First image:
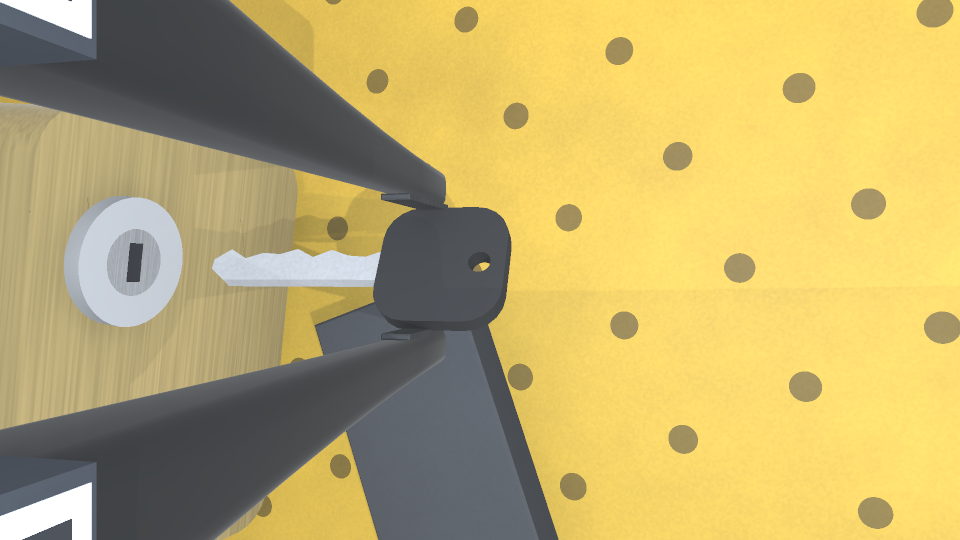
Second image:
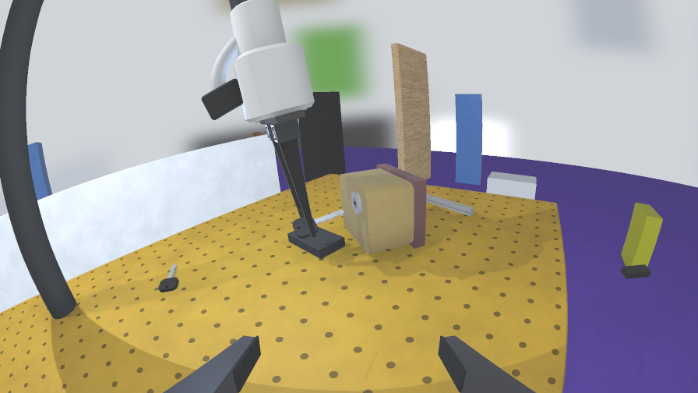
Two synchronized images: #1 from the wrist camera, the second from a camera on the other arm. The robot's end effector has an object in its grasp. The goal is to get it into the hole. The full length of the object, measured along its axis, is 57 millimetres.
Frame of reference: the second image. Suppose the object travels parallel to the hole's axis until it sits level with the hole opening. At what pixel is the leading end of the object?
[355, 209]

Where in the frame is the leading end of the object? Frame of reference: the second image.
[343, 211]

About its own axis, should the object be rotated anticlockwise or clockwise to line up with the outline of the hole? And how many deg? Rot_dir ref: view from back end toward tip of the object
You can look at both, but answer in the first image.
Anticlockwise, 30.2°

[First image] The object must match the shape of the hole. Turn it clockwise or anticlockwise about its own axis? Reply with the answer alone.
Anticlockwise

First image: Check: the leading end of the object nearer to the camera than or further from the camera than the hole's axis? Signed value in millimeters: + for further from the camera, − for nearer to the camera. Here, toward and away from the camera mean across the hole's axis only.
7

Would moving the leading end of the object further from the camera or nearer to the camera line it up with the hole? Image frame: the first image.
Nearer

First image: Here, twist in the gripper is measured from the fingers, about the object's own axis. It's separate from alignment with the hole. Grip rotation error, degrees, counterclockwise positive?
-30.2°

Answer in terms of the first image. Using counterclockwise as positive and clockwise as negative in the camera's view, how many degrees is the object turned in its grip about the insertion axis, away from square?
-30.2°

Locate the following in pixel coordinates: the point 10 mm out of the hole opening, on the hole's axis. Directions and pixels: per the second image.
[346, 204]

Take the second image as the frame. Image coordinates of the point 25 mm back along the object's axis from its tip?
[322, 219]

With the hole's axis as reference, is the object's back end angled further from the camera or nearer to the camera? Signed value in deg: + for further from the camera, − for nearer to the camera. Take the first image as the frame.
7.3

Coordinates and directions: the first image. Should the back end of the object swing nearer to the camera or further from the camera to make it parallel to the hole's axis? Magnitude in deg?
Nearer, 7.3°

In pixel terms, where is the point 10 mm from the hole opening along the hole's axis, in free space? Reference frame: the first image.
[175, 268]

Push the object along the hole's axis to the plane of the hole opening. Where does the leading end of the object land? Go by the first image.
[162, 259]

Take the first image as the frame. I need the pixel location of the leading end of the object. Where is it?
[216, 267]

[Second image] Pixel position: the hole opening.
[354, 203]

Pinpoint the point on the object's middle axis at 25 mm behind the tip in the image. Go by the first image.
[337, 267]

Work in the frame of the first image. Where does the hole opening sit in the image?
[134, 262]

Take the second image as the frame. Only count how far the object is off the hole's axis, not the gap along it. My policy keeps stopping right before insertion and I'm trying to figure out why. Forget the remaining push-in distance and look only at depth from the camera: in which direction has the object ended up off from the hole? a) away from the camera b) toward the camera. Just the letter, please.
a

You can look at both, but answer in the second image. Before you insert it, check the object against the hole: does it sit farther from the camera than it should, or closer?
Farther
